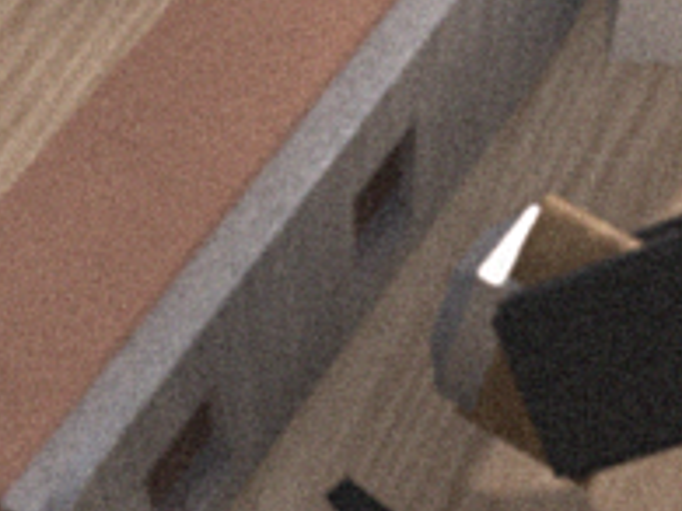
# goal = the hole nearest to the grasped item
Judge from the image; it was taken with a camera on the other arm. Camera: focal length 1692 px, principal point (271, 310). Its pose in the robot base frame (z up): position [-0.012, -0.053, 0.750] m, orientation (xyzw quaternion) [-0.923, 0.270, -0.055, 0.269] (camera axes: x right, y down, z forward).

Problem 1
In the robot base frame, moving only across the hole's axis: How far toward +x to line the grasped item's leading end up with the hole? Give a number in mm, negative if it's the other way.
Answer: 5.7
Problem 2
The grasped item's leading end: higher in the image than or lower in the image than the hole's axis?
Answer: lower
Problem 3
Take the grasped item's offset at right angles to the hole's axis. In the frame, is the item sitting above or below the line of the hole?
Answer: Below
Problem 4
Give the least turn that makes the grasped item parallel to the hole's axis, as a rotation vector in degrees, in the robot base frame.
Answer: [-4, -2, 1]
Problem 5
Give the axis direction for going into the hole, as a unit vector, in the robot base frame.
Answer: [-0.42, 0.91, 0.00]
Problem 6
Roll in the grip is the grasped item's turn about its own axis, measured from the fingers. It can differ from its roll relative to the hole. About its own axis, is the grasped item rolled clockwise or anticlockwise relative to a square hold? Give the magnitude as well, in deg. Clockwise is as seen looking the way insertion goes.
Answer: anticlockwise, 27.2°
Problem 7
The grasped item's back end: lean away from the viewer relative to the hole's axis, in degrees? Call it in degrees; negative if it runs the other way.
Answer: 3.2
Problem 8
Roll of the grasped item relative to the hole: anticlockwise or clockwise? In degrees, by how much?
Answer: clockwise, 14.0°
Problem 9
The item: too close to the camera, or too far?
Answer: Too close
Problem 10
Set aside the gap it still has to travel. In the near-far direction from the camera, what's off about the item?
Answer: It's too near the camera.
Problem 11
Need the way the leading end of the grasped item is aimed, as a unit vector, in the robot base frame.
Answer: [-0.41, 0.91, 0.07]
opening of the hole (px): (384, 210)
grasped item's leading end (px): (456, 285)
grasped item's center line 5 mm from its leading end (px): (486, 302)
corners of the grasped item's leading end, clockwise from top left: (485, 230), (460, 300), (428, 339), (452, 269)
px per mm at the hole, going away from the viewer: 1.9
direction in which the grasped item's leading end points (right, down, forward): [-0.83, -0.49, 0.26]
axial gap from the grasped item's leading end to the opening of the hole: 16.1 mm
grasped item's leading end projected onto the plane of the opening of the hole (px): (363, 238)
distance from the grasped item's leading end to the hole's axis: 6.3 mm
